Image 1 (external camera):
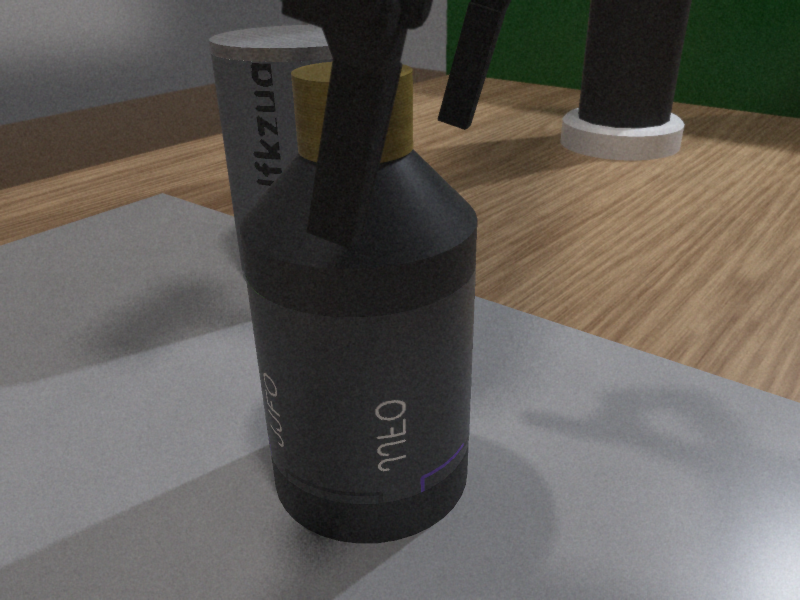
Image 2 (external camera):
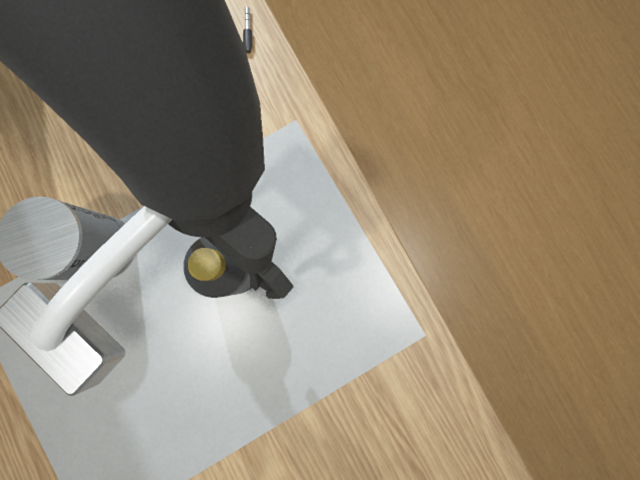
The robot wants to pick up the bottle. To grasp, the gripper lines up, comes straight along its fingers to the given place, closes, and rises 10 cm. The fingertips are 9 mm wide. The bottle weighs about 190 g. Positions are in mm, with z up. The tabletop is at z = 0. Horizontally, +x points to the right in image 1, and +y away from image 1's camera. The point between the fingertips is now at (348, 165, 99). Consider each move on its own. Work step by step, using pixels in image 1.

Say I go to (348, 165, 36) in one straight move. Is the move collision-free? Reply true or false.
Path of the gripper's tip: (407, 166) to (410, 379)
Height above the table: 99 mm to 36 mm
Nothing is in the way.
Answer: true

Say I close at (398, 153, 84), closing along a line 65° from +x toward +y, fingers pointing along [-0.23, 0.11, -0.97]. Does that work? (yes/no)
Open fingertips: (590, 316) and (648, 186)
Their height above the table: 84 mm
Way in: clear.
Between the pads: nothing. They close 43 mm to the side of it.
Answer: no

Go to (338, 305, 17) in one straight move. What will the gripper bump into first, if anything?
Path of the gripper's tip: (407, 166) to (386, 243)
Height above the table: 99 mm to 17 mm
After 19 mm, a finger hits the bottle at (342, 238).
Answer: The bottle

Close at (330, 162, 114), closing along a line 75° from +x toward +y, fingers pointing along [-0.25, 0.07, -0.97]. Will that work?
Open fingertips: (249, 158) and (379, 75)
Their height above the table: 114 mm
Way in: clear.
The fingers overlap it by 8 mm from their tips.
Width at the pads: 28 mm
Once gripped, the pads press on it head-on.
Weight: about 190 g
Center of mass: (364, 333)
The pads can hold that.
Answer: Yes

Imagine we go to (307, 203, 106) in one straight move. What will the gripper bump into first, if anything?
Path of the gripper's tip: (407, 166) to (262, 106)
Height above the table: 99 mm to 106 mm
Nothing is in the way.
Answer: Nothing
